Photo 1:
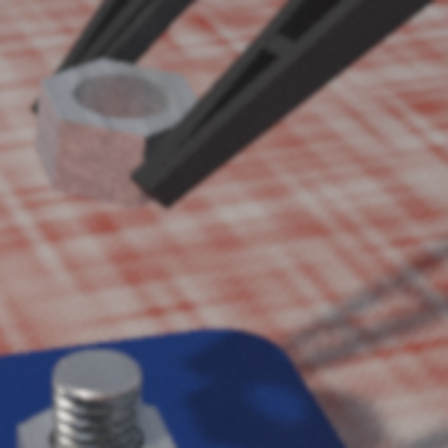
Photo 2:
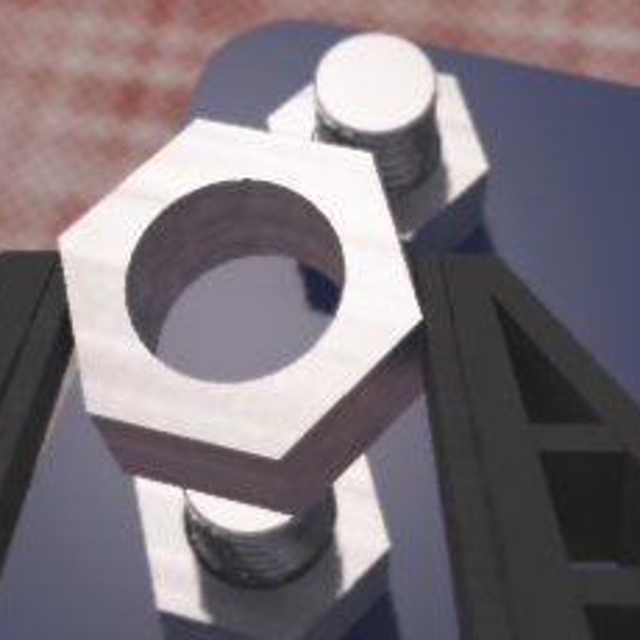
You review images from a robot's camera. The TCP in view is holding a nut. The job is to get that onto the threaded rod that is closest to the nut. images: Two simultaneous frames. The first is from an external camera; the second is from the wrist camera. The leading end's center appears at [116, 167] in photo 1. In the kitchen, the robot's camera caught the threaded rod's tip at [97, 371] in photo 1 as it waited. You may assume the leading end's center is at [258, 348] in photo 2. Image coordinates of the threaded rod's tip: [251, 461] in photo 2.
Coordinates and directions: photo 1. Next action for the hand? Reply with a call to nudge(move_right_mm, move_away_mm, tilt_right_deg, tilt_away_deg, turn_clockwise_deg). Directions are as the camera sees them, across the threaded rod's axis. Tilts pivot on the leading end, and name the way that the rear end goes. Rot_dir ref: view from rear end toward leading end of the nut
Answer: nudge(-2.2, -4.2, -4, 2, 0)

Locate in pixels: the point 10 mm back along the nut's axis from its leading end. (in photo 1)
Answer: [122, 97]

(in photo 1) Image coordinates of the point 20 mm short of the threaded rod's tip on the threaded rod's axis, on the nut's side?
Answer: [98, 235]

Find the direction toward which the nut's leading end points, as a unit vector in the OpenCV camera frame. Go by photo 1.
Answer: [-0.09, 0.92, 0.37]

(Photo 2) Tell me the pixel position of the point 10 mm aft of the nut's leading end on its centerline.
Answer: [235, 278]

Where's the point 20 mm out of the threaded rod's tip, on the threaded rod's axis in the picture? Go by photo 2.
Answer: [230, 345]

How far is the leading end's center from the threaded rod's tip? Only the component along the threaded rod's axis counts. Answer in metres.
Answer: 0.0277 m

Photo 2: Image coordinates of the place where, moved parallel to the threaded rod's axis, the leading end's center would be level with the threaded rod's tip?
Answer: [282, 512]

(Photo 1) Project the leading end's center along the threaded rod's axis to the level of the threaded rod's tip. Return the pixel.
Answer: [114, 354]

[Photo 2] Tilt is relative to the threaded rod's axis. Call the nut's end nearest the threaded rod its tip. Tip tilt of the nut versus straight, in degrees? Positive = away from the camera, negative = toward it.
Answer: +2°
